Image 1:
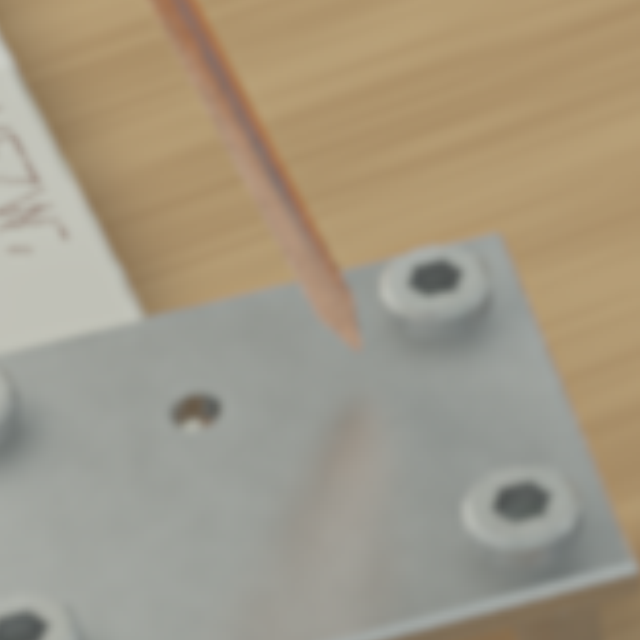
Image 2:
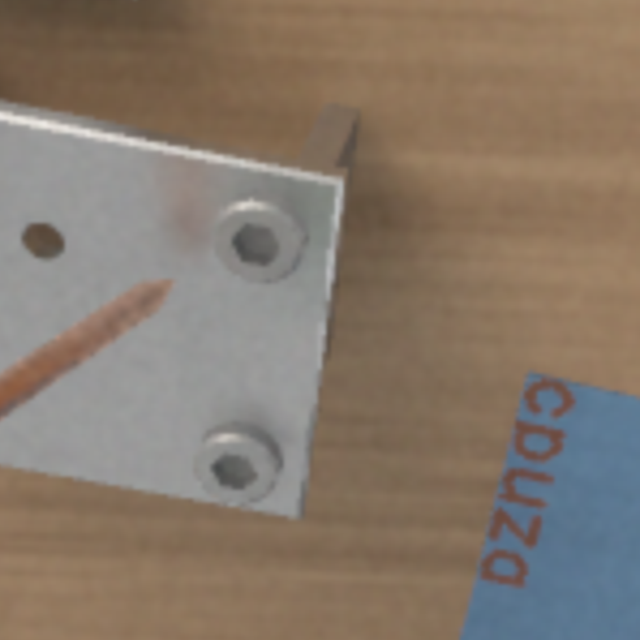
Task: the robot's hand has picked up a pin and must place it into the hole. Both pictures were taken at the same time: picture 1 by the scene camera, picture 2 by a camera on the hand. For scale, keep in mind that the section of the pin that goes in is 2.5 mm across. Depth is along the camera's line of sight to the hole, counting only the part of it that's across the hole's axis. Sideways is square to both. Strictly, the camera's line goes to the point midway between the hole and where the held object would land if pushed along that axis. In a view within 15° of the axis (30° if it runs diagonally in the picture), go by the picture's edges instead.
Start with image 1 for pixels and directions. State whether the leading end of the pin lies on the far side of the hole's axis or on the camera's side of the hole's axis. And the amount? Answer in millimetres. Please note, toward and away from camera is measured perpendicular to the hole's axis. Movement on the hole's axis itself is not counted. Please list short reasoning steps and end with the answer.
Image 1: tip at x=358, y=349, hole at x=195, y=411
Image 2: tip at x=172, y=280, hole at x=43, y=241
Let g be the gap along the axis, d the offset away from image 1's camera, and s the offset to the right in image 1
s ≈ 10.3 mm
In image 1 it looks 1.9 mm out along the axis: 0.73 g + 0.68 d - 0.02 s = 1.9
In image 2 it looks -2.8 mm out along the axis: 0.56 g - 0.77 d - 0.31 s = -2.8
Solving: g = 2.0 mm, d = 0.9 mm
So: far side, 0.9 mm

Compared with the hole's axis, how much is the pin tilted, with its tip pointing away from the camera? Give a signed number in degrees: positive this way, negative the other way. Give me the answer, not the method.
-4

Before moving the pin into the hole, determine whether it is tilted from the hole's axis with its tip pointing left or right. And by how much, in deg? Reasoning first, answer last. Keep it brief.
Tip at x=358, y=349
20 mm back along its center line: x=231, y=111
If it were straight, that would be at x=320, y=101
The difference has a component of 89.1 px left
At about 17.33 px/mm, that's 89.1 / 17.33 = 5.1 mm
Its rear end leans asin(5.1 / 20) = 15° that way, so its tip points right
So: right, 15°

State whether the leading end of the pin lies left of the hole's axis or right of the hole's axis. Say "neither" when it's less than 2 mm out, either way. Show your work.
Tip at x=358, y=349, hole at x=195, y=411
Gap along the axis ≈ 1.9 mm
Pushed straight in, it lands at x=361, y=371
Its miss has a component of 170.2 px right
Scale that way ≈ 16.57 px/mm
Offset = 170.2 / 16.57 = 10.3 mm
So: right
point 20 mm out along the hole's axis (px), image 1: x=150, y=165
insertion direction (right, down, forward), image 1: [0.02, 0.77, 0.63]
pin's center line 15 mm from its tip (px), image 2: x=60, y=355
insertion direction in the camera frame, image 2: [0.02, -0.51, 0.86]
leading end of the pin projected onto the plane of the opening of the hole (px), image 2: x=179, y=268

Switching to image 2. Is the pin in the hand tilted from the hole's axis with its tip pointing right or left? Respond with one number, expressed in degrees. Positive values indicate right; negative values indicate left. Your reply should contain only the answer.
15

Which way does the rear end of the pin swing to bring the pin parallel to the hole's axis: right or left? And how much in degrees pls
right, 15°
